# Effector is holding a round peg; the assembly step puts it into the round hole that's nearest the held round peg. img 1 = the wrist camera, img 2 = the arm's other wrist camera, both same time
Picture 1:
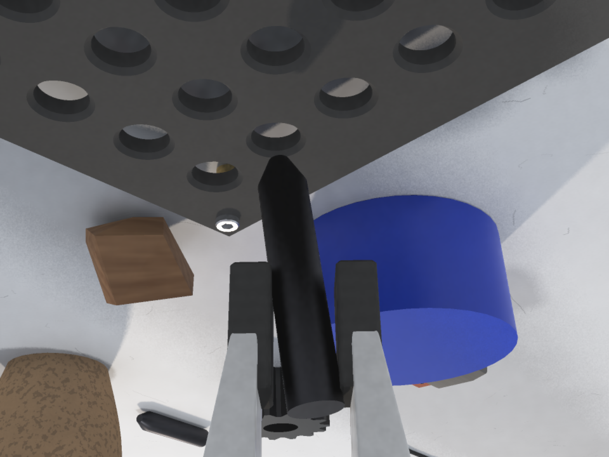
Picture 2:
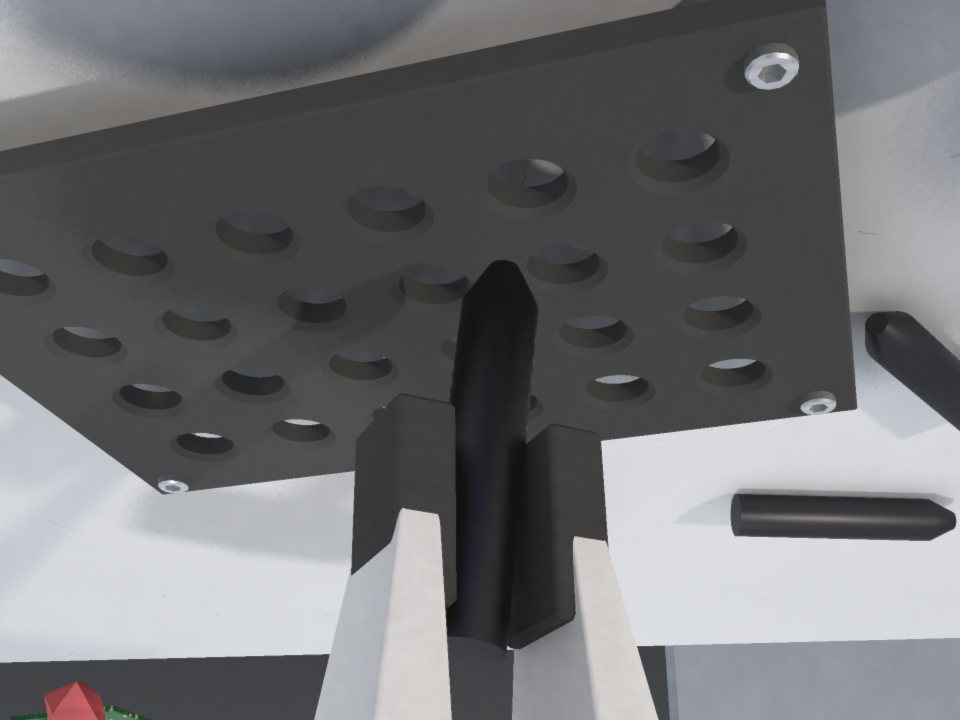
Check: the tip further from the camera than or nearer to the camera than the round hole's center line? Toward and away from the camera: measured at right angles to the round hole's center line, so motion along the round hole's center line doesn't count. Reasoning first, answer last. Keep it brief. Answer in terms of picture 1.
Picture 1: tip at (278, 160), round hole at (276, 140)
Picture 2: tip at (504, 269), round hole at (527, 190)
Let g be the gap along the axis, d the offset away from picture 1's camera, and s the offset to the right in picture 1
s ≈ 0.4 mm
In picture 1 it looks 3.4 mm out along the axis: 0.81 g + 0.58 d = 3.4
In picture 2 it looks 8.5 mm out along the axis: 0.8 g - 0.53 d - 0.3 s = 8.5
Solving: g = 7.6 mm, d = -4.8 mm
So: Nearer
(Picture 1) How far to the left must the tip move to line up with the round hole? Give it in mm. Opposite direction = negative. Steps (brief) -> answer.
Tip at (278, 160), round hole at (276, 140)
Gap along the axis ≈ 7.6 mm
Pushed straight in, it lands at (277, 124)
Its miss has a component of 2.2 px to the right
Scale that way ≈ 5.67 px/mm
Offset = 2.2 / 5.67 = 0.4 mm
So: 0.4
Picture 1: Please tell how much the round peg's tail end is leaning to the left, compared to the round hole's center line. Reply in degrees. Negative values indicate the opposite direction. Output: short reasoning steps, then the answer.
Tip at (278, 160)
30 mm back along its center line: (303, 324)
If it were straight, that would be at (283, 327)
The difference has a component of 19.8 px to the right
At about 6.66 px/mm, that's 19.8 / 6.66 = 3.0 mm
Its tail end leans asin(3.0 / 30) = 6° that way, so its tip points to the left
So: -6
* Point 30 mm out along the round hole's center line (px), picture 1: (280, 294)
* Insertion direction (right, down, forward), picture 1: [-0.04, -0.88, 0.48]
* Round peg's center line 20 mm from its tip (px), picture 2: (486, 429)
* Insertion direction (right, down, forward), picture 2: [0.01, -0.87, 0.49]
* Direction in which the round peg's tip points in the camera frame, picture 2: [0.10, -0.85, 0.52]
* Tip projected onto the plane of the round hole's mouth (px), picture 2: (503, 212)
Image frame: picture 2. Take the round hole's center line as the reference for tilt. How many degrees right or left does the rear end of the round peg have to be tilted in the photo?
5° right.
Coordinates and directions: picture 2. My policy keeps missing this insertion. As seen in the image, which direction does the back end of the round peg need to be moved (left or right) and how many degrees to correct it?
Right, 5 degrees
